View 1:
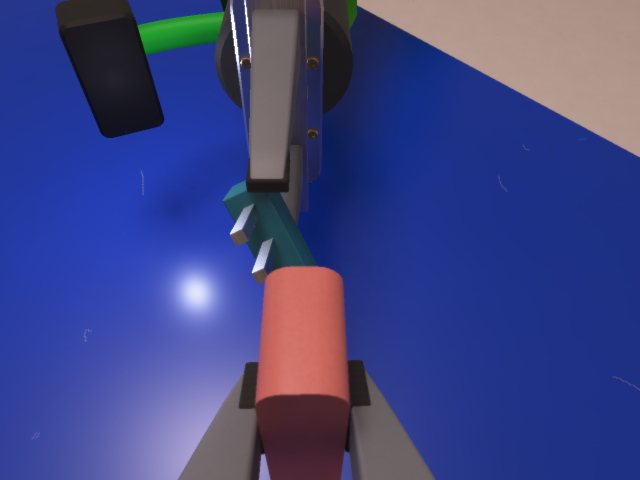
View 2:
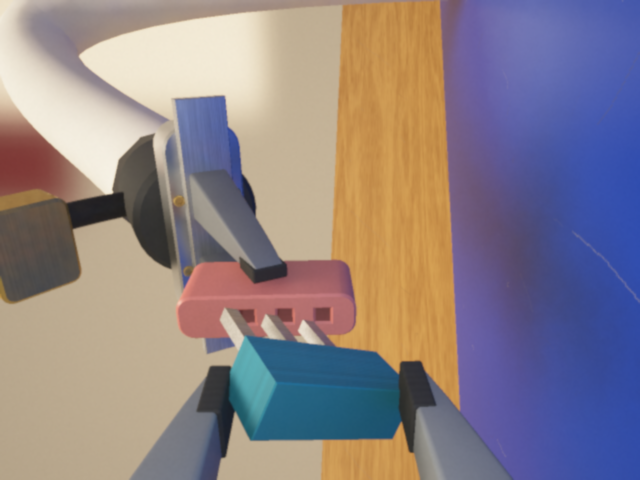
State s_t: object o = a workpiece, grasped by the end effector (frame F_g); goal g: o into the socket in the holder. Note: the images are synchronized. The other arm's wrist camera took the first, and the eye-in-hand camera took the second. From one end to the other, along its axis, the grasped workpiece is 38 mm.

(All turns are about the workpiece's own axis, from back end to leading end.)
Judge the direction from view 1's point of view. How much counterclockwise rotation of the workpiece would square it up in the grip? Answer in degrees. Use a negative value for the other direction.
-26.5
